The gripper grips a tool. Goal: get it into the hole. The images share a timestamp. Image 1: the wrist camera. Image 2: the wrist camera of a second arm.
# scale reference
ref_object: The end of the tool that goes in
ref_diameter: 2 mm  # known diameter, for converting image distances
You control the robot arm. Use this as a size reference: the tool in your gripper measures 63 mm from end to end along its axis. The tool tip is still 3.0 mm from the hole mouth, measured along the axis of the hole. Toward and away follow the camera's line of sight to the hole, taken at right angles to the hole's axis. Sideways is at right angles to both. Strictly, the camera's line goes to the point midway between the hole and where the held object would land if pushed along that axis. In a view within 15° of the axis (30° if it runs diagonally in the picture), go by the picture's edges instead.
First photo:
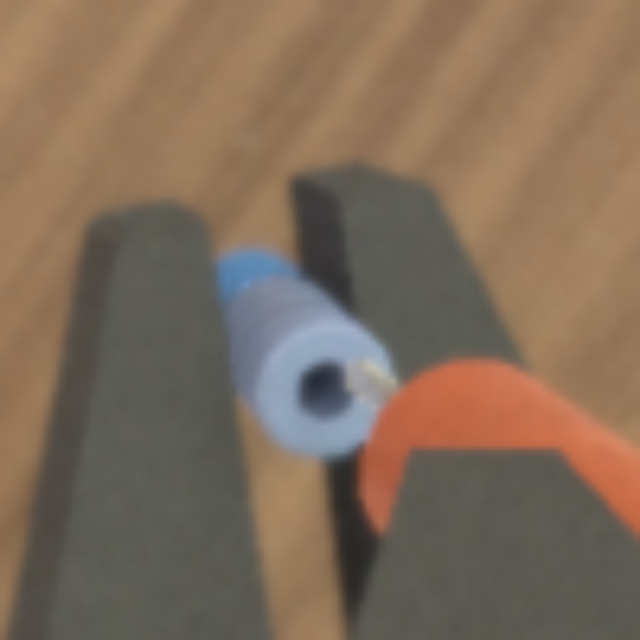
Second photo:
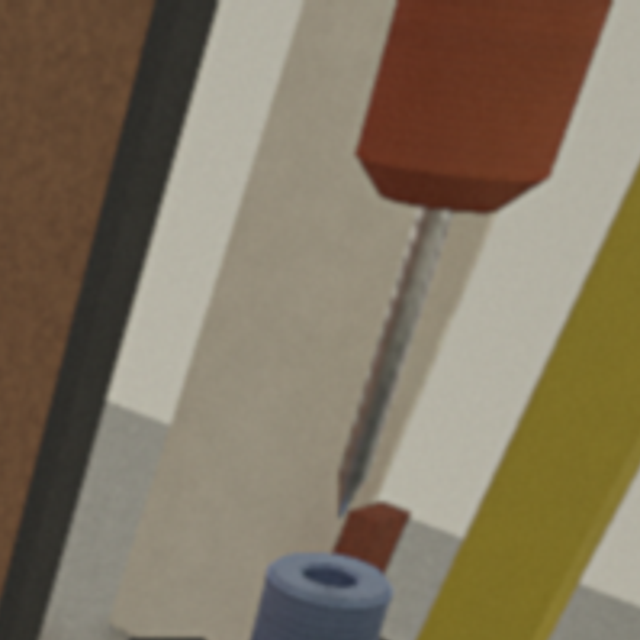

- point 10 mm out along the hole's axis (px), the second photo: [372, 425]
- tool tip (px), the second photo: [339, 517]
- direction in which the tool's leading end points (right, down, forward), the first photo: [-0.10, -0.37, 0.92]
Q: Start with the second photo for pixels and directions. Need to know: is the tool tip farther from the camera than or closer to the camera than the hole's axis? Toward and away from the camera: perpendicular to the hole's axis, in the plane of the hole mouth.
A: farther
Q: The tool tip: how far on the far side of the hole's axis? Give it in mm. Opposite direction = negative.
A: +2
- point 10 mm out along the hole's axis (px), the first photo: [368, 437]
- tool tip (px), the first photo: [347, 363]
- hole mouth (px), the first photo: [326, 392]
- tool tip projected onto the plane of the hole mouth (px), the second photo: [327, 560]
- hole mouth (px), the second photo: [330, 574]
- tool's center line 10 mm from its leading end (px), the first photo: [398, 407]
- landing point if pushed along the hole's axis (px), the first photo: [334, 351]
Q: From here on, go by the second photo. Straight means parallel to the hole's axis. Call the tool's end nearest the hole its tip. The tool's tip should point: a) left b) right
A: b
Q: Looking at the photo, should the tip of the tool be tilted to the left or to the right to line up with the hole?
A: To the right.
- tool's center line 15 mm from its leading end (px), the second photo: [413, 280]
